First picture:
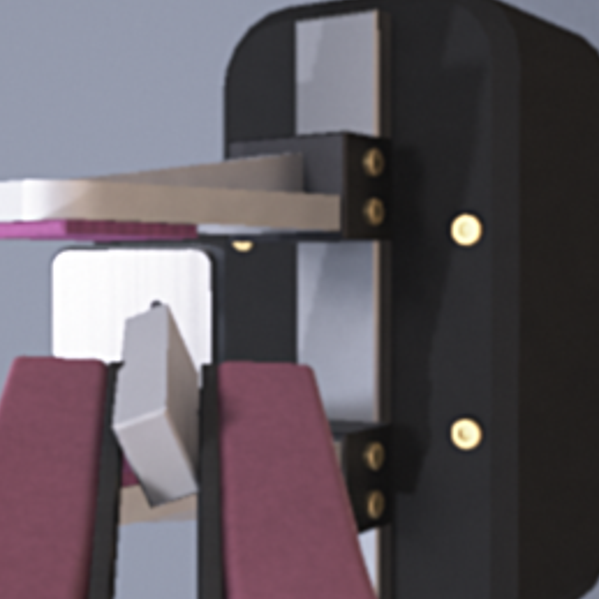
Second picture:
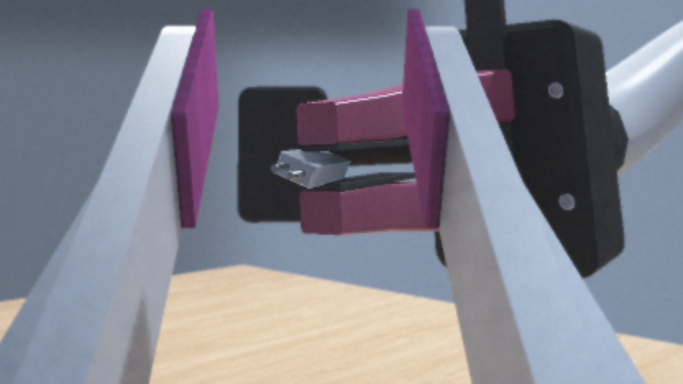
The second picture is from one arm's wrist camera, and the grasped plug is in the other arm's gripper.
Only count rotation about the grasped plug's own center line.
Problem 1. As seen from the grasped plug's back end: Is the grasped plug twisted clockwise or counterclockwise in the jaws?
Counterclockwise
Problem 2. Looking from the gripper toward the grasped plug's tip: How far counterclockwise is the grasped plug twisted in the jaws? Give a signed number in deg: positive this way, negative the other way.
23
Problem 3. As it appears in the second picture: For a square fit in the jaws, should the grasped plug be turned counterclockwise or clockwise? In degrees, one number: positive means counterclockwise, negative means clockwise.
23
